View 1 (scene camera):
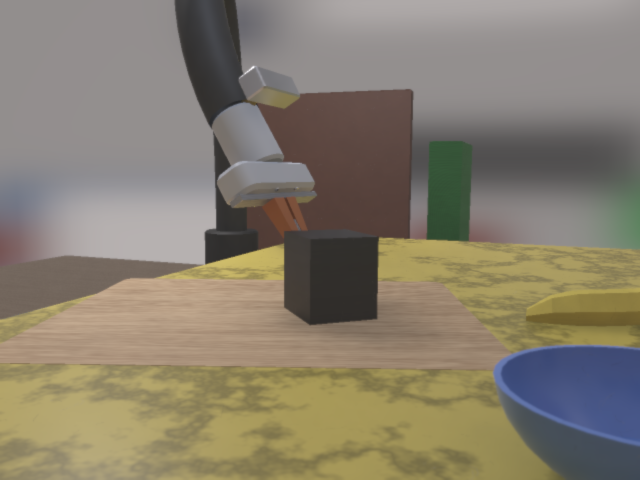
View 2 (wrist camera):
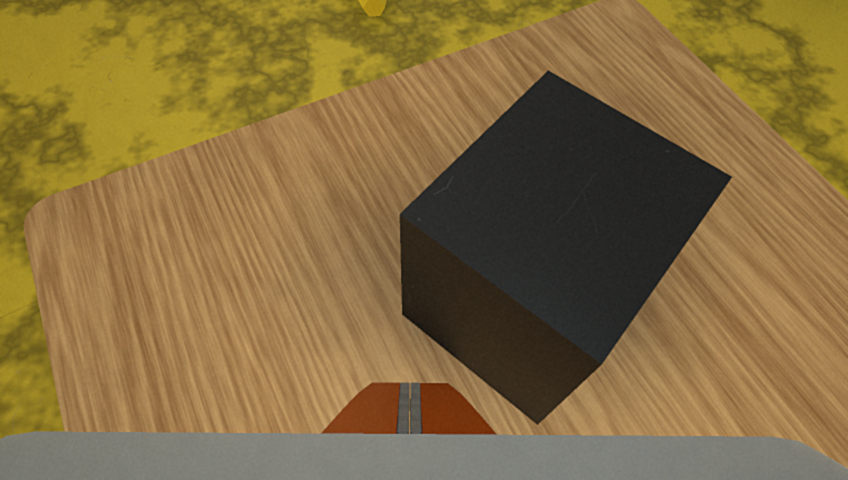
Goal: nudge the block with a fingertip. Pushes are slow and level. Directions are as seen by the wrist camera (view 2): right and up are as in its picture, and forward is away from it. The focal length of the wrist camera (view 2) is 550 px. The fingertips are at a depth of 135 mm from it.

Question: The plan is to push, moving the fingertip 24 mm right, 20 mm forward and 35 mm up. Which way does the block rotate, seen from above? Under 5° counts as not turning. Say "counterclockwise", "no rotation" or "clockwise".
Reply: clockwise

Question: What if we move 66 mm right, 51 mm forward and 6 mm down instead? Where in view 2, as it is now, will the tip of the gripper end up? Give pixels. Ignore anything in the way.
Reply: (609, 376)

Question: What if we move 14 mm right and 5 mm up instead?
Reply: (466, 383)

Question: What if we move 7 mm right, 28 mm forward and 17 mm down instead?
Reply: (435, 432)

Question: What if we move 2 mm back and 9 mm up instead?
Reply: (409, 369)

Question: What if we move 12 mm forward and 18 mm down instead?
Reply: (410, 460)
